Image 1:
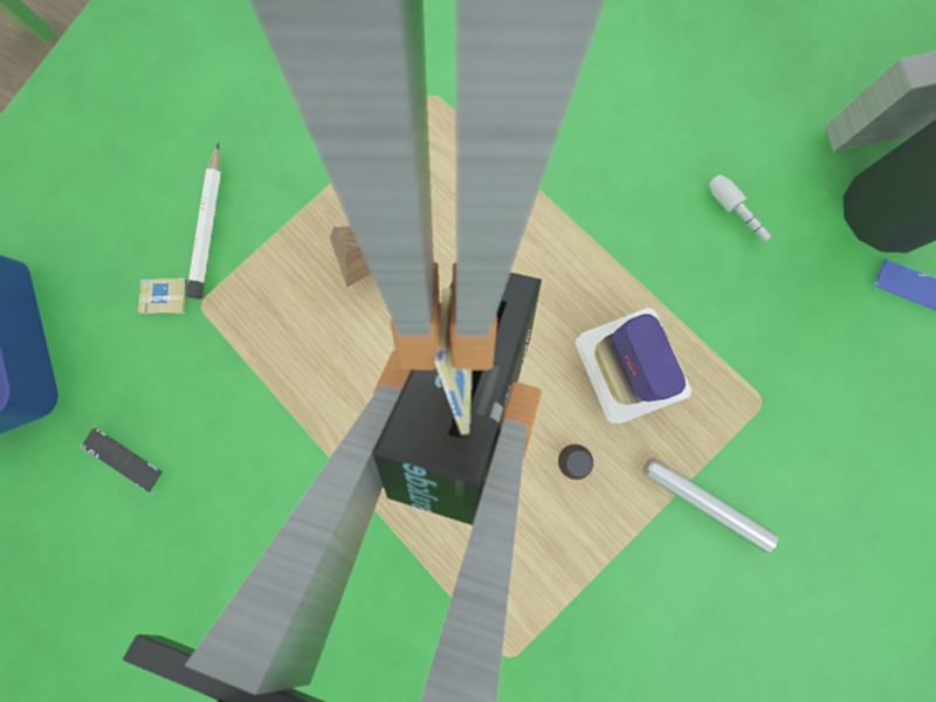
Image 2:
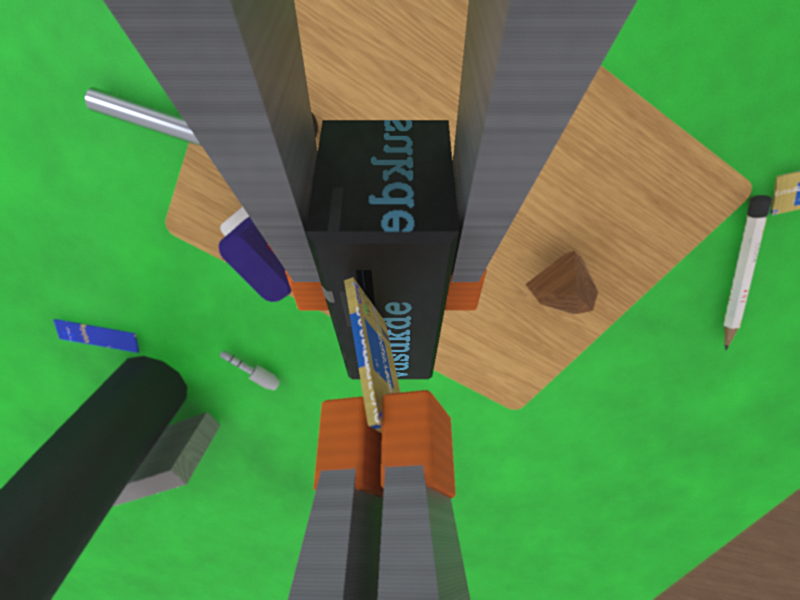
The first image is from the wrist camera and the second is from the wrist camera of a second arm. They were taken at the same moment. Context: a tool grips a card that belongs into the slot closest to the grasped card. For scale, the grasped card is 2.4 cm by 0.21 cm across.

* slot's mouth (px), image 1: (467, 398)
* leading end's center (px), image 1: (466, 397)
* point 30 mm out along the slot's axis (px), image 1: (469, 333)
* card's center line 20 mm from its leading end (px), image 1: (452, 353)
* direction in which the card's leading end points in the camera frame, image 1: [0.18, 0.63, 0.75]
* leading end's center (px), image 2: (366, 303)
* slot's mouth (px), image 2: (367, 300)
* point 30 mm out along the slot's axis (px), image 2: (361, 425)
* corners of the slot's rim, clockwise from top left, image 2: (354, 269), (371, 269), (377, 324), (363, 324)
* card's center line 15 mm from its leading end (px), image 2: (377, 359)
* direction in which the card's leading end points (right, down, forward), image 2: [-0.20, -0.84, 0.51]
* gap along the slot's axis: 1 mm
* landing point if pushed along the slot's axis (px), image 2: (367, 299)
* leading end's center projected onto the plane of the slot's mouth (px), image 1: (466, 399)
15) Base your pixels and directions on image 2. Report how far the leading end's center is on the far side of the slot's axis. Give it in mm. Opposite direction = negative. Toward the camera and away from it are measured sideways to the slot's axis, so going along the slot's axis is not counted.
0
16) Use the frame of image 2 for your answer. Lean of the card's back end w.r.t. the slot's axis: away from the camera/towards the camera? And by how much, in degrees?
1 deg towards
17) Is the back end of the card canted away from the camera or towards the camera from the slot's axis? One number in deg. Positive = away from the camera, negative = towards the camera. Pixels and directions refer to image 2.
-1
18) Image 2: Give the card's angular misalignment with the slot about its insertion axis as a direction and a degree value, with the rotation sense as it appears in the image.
anticlockwise 16 deg
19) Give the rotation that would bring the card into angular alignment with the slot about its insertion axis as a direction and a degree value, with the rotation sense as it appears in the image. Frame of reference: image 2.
clockwise 16 deg
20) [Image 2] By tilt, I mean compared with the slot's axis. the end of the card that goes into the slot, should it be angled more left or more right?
right
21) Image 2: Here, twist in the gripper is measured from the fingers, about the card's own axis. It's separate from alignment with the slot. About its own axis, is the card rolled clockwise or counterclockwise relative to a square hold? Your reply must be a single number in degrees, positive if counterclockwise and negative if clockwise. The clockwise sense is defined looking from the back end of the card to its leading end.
-2
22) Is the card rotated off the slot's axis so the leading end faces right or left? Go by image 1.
right
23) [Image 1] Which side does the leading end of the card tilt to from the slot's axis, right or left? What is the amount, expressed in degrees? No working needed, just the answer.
11 deg right
